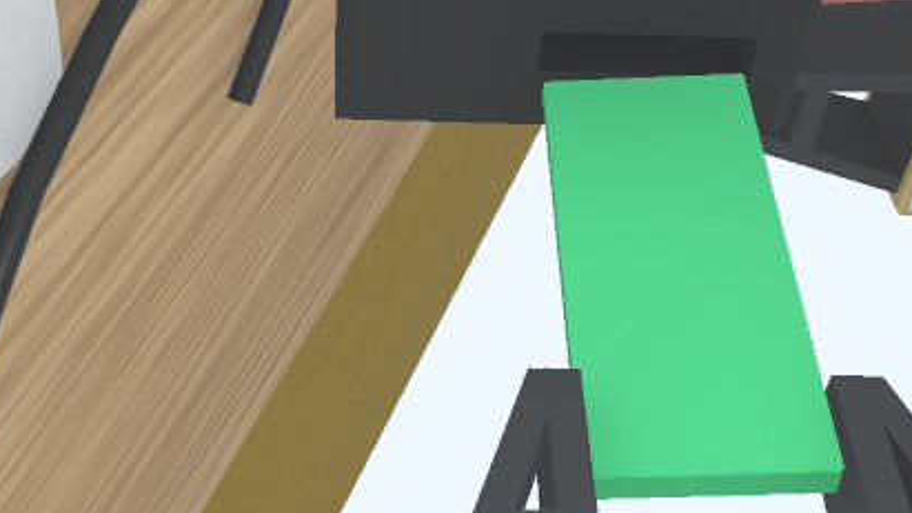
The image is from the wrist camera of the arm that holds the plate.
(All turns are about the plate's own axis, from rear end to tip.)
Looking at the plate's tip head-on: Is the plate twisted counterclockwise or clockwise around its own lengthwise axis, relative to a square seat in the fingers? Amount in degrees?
6 degrees clockwise
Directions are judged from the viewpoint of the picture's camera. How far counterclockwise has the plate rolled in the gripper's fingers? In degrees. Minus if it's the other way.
6
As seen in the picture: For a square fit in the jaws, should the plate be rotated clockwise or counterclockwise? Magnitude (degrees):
6 degrees clockwise
